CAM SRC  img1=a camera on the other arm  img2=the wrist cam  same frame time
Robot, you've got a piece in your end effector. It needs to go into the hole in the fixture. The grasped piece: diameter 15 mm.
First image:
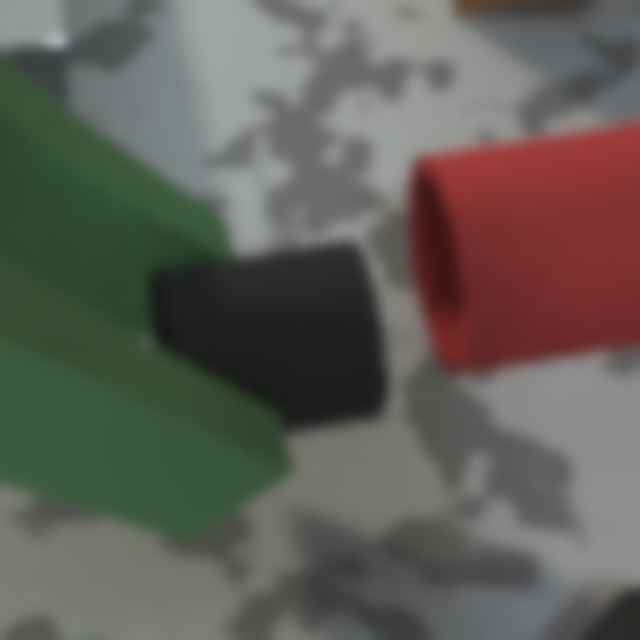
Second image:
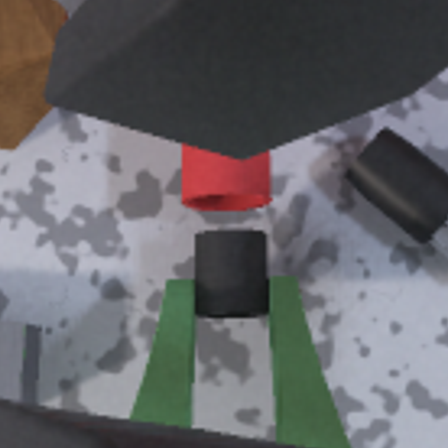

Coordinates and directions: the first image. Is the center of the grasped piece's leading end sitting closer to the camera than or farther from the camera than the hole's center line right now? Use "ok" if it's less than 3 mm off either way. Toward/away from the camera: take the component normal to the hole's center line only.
Farther
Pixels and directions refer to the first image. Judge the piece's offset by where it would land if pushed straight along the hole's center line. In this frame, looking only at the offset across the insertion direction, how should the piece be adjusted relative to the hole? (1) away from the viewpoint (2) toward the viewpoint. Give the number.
2
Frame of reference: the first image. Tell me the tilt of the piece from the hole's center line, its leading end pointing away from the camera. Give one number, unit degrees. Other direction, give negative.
0
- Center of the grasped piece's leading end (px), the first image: (365, 328)
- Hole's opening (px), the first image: (436, 265)
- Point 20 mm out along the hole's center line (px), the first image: (192, 304)
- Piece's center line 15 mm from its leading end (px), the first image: (185, 357)
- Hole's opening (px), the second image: (226, 202)
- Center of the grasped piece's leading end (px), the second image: (230, 235)
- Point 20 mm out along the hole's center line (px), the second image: (228, 301)
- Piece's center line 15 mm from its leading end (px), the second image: (232, 307)
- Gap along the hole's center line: 0.0057 m
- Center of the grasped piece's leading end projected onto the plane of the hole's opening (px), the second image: (230, 208)
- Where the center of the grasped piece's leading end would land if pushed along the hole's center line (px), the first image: (432, 317)
